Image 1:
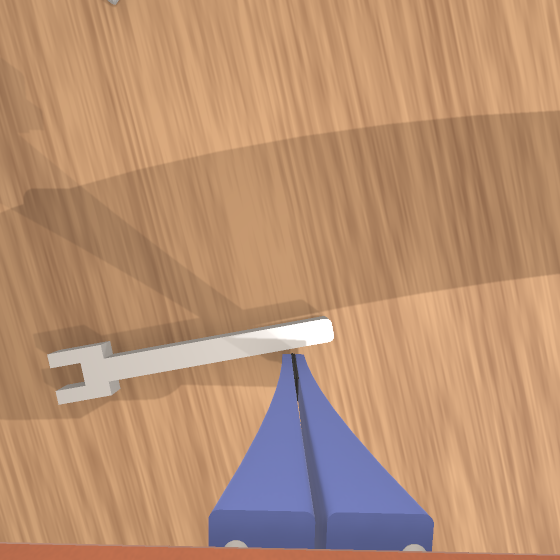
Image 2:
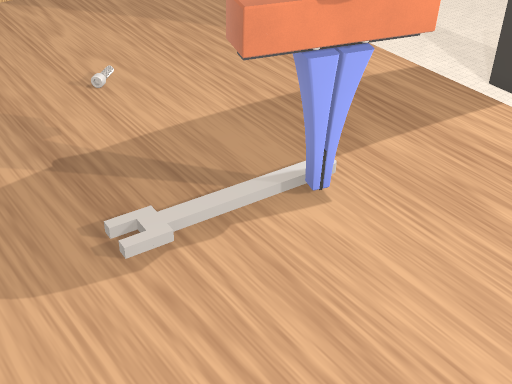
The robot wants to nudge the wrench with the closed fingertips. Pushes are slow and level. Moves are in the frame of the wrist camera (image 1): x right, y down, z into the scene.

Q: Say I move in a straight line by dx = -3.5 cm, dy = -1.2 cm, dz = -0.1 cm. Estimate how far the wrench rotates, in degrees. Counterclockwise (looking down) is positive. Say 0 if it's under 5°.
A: 10
